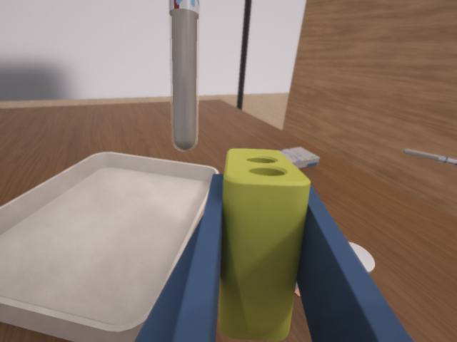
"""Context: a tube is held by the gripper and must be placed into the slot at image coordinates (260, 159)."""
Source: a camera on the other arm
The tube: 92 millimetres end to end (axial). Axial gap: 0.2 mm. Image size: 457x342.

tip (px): x=184, y=151
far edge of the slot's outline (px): x=258, y=155
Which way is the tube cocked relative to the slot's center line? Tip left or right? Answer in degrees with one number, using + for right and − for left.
-1
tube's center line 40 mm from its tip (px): x=184, y=34
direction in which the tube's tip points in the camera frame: [-0.05, 0.97, 0.25]
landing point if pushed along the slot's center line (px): x=184, y=151
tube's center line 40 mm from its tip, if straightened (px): x=182, y=34
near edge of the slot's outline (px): x=263, y=162
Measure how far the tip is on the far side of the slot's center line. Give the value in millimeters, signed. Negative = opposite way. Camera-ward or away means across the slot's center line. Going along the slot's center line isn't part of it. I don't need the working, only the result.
+9
